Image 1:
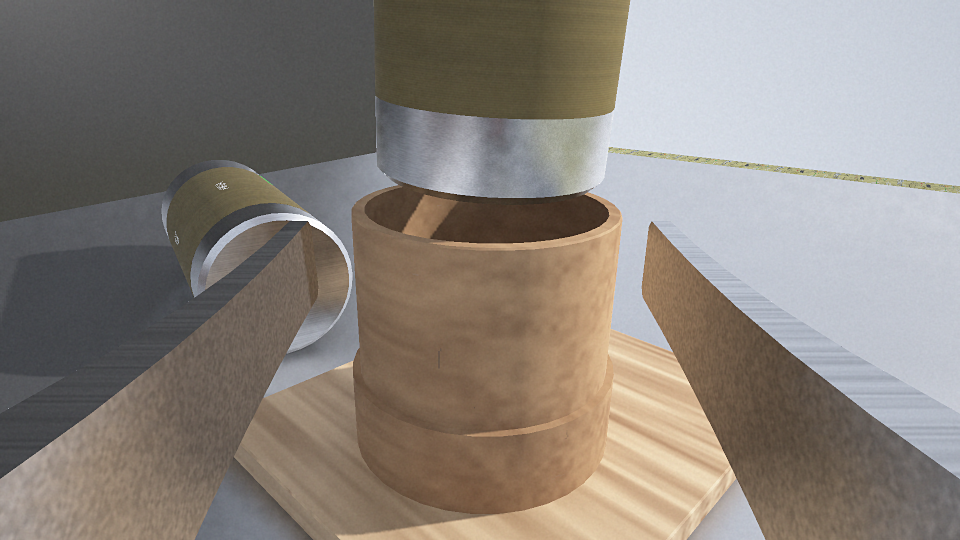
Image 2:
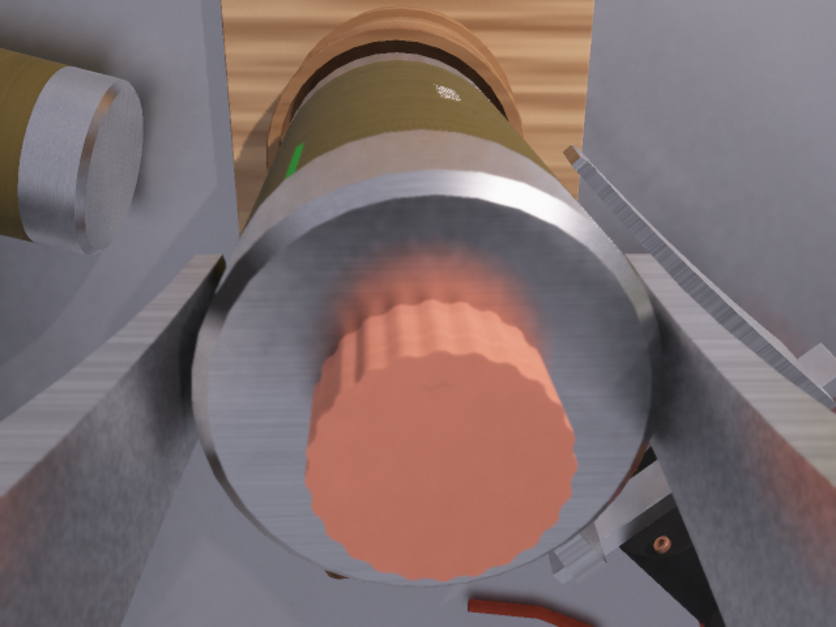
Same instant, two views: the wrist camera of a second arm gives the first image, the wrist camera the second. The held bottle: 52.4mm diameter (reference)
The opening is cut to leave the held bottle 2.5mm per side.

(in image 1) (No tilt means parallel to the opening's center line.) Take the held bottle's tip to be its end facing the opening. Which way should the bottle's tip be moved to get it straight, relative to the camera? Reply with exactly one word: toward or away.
toward
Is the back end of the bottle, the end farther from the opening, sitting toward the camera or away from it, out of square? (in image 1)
Toward the camera
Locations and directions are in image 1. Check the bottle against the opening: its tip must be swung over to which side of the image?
Right
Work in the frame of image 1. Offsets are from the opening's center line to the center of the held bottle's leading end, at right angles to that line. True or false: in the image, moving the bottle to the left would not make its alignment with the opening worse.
True
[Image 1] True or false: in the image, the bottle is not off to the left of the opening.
True
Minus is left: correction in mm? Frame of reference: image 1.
-0.6 mm
